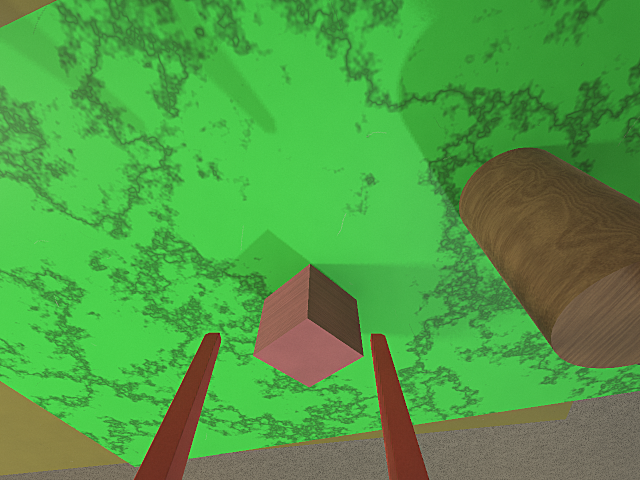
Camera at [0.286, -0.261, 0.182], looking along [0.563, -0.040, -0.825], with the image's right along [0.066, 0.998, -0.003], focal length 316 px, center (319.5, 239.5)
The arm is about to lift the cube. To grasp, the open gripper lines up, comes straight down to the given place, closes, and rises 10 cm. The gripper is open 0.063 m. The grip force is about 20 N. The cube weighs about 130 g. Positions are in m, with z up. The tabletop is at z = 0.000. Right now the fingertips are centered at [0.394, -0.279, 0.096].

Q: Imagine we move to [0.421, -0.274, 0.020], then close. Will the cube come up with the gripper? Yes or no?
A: No

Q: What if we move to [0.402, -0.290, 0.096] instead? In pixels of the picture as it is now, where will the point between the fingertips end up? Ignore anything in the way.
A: [271, 349]

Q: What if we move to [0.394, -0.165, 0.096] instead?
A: [574, 325]

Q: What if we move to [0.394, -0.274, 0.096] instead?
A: [305, 336]
